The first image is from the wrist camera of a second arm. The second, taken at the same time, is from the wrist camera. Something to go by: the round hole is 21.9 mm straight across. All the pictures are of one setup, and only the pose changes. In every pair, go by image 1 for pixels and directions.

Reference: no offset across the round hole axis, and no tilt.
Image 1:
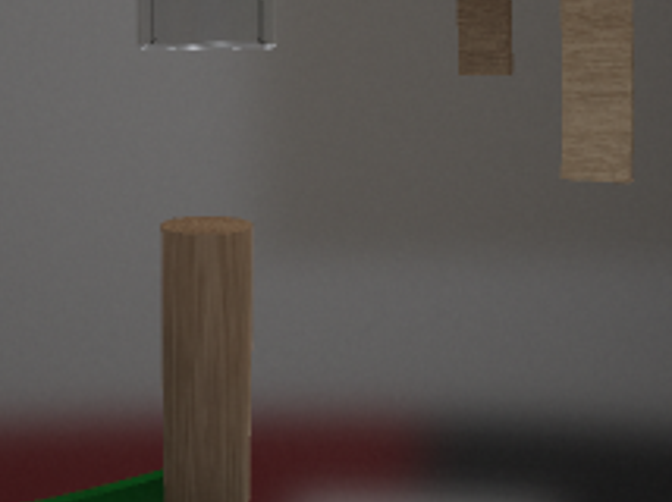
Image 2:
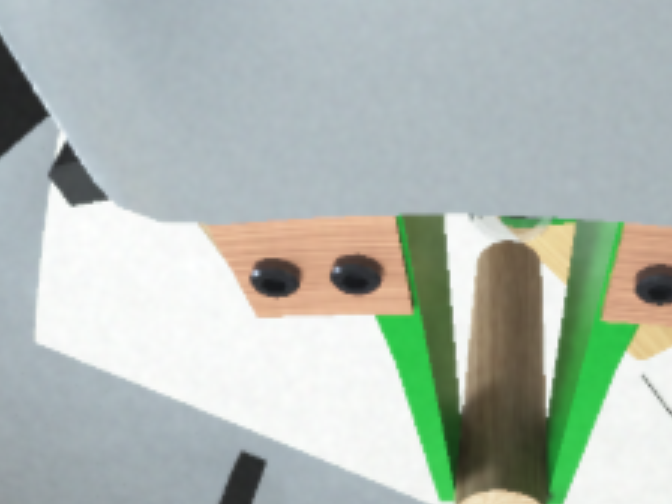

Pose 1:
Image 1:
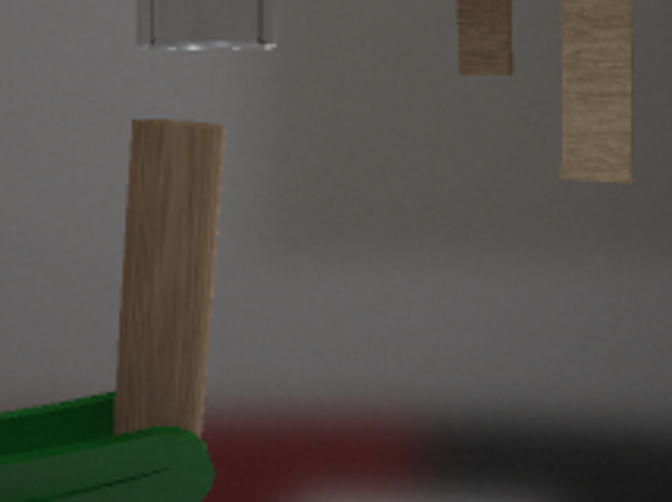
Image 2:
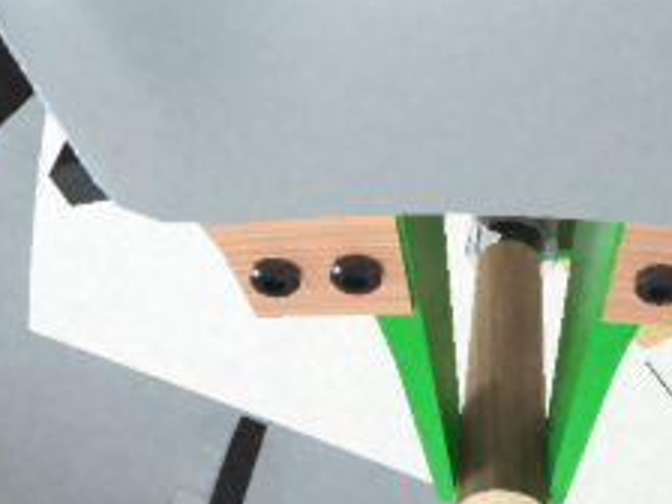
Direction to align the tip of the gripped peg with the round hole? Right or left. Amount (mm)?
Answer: Right, 6 mm

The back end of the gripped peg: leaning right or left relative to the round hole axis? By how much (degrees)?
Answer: Left, 4.1°

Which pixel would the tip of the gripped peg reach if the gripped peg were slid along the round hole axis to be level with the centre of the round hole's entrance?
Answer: (178, 47)

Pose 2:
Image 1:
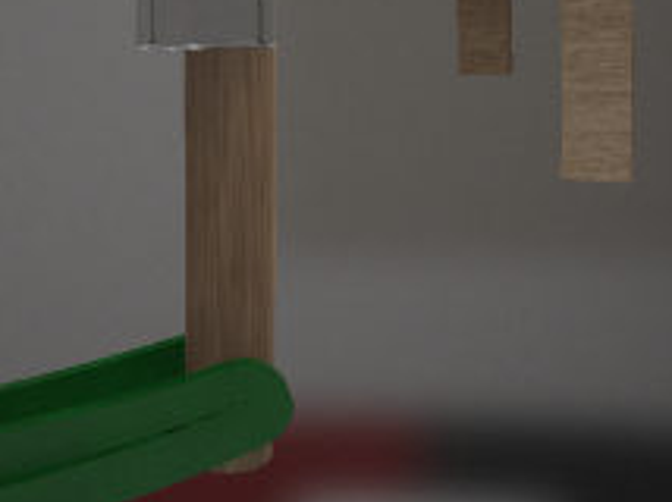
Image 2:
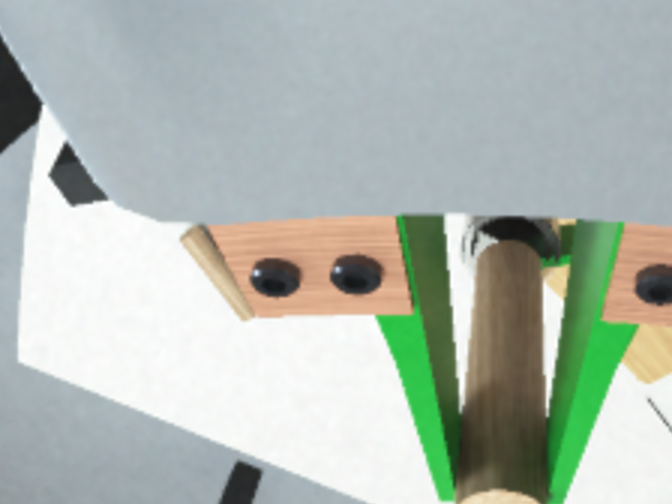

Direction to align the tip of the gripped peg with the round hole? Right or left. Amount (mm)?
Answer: Left, 5 mm

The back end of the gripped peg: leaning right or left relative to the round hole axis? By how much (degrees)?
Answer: 0.0°

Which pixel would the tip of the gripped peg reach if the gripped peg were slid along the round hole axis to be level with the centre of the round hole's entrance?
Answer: (230, 47)

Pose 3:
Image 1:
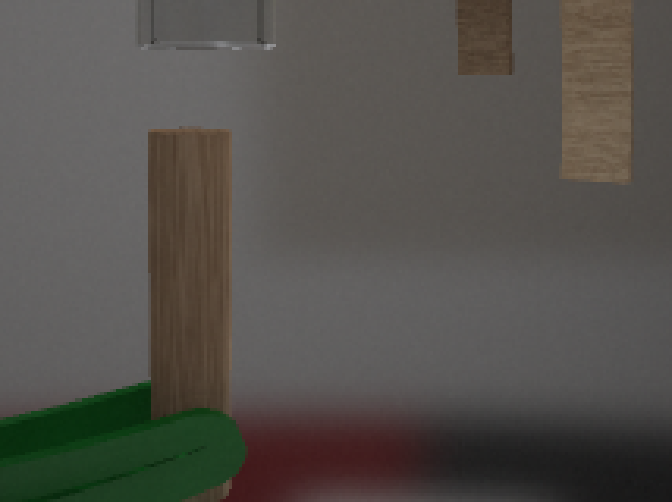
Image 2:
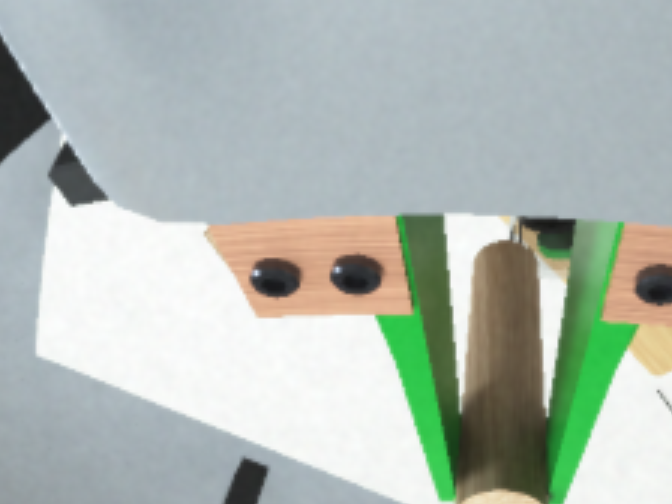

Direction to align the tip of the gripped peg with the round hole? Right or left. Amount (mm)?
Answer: Right, 4 mm

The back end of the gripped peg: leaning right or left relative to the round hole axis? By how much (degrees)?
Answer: Right, 0.1°

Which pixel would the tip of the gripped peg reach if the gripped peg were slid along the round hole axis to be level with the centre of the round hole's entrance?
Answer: (189, 50)
